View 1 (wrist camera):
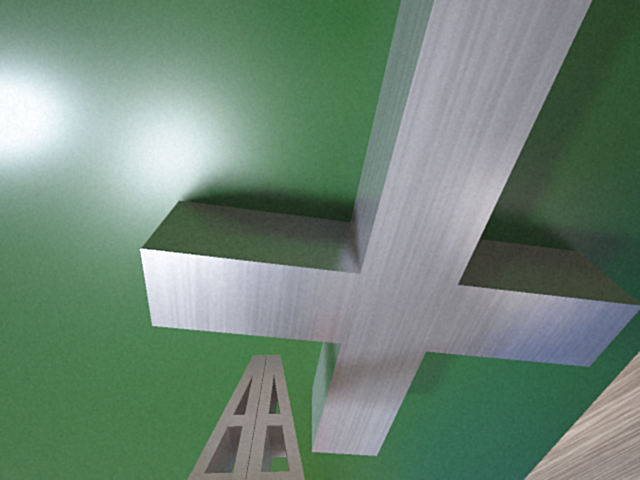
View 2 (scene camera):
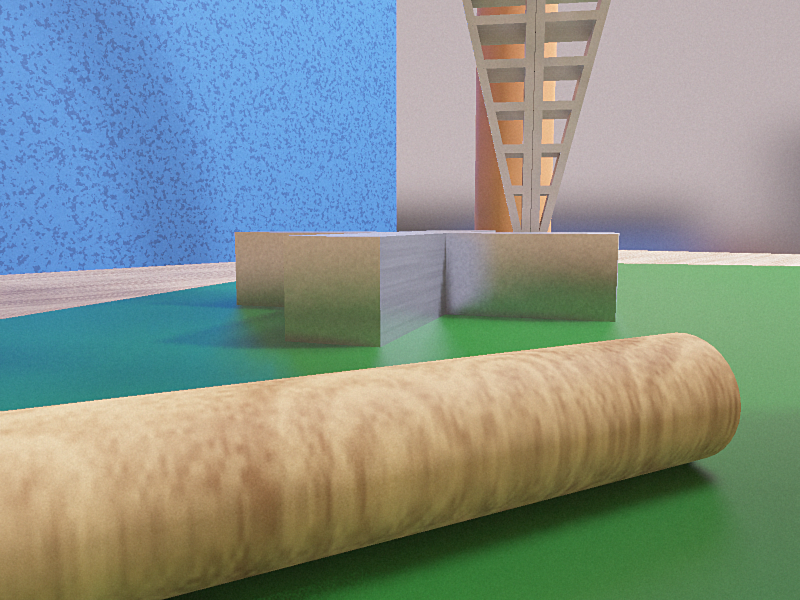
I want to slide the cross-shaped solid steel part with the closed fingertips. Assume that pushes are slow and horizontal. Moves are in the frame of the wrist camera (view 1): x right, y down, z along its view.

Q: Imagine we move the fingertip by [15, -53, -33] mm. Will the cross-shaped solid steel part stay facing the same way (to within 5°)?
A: No.
